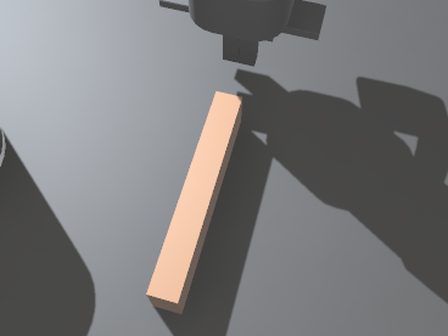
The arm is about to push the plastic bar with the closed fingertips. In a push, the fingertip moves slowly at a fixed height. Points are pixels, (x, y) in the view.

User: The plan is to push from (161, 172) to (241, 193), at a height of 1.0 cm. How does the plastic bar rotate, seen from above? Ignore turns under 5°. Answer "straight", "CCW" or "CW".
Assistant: CW
